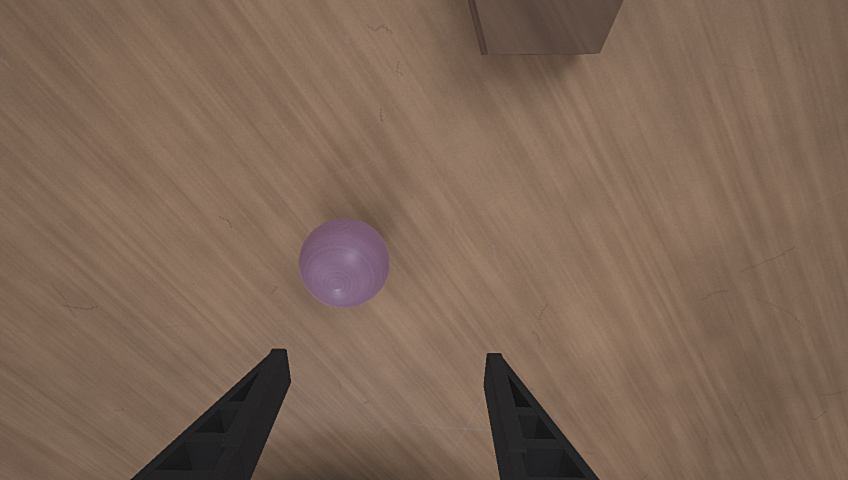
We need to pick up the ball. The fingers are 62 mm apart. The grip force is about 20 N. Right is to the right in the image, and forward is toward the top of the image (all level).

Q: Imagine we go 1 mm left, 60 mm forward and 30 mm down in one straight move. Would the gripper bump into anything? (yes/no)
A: no
